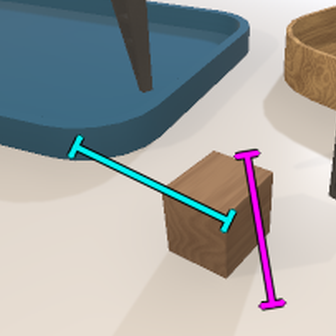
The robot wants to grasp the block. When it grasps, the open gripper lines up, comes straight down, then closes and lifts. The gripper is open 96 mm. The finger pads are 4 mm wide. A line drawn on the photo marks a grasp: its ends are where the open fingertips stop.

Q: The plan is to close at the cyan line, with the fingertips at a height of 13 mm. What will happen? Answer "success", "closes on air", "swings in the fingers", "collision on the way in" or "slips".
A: collision on the way in
